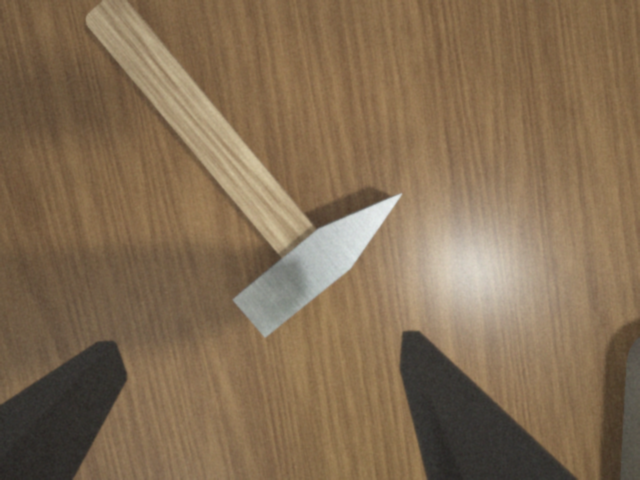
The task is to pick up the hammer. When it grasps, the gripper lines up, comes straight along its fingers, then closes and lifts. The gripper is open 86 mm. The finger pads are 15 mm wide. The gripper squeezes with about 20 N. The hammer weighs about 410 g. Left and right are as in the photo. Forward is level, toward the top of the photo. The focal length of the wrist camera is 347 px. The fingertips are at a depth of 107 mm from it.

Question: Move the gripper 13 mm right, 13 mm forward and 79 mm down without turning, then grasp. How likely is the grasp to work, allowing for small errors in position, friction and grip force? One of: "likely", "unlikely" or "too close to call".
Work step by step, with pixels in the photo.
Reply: Open fingertips: [231, 272] and [392, 266]
Their height above the table: 10 mm
Way in: clear.
The fingers overlap it by 18 mm from their tips.
Width at the pads: 57 mm
Once gripped, the pads press on it head-on.
Weight: about 410 g
Center of mass: [300, 253]
The pads can hold that.
Answer: likely

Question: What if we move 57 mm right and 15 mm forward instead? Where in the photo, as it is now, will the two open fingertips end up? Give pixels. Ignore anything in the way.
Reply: [306, 310] and [590, 300]
